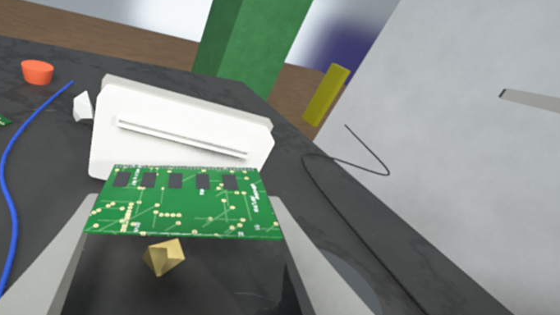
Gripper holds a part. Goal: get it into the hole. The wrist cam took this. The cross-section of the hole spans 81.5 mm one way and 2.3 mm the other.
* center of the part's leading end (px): [184, 166]
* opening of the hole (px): [184, 138]
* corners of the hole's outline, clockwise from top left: [120, 120], [245, 152], [244, 155], [120, 124]
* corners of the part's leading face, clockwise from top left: [117, 163], [253, 167], [253, 169], [118, 166]
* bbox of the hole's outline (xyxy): [120, 120, 245, 155]
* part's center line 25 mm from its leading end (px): [183, 191]
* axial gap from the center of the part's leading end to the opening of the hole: 19.8 mm
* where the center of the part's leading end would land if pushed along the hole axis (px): [184, 149]

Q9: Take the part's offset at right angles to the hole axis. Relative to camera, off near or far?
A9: Far

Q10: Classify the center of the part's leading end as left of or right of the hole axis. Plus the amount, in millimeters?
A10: 0.2 mm right

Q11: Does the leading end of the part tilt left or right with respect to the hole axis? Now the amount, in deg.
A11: 1° right

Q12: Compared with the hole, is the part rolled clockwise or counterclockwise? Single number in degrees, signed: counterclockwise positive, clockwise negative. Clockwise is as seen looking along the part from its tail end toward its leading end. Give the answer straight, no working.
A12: 15

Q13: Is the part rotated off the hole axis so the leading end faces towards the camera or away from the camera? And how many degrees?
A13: 4° away
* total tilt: 4°
